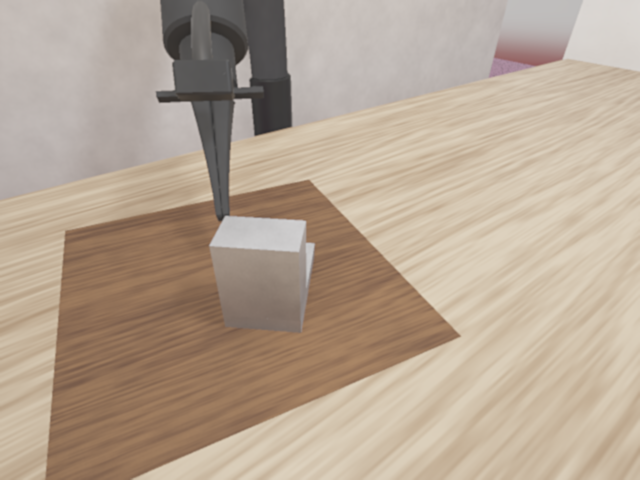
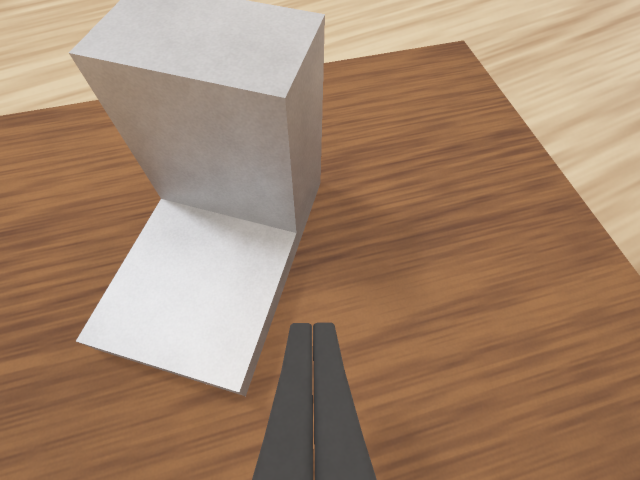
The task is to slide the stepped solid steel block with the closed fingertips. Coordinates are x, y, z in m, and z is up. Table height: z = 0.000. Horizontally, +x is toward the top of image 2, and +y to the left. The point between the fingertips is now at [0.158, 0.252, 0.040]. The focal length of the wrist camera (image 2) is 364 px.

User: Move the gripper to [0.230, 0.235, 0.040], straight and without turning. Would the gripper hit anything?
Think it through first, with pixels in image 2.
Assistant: Path of the gripper's tip: [312, 347] to [366, 126]
Height above the table: 0.040 m to 0.040 m
Nothing is in the way.
Answer: No.

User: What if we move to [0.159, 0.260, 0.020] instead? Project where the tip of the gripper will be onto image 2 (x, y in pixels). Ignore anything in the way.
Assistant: [285, 359]

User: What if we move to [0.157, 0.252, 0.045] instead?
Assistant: [312, 347]
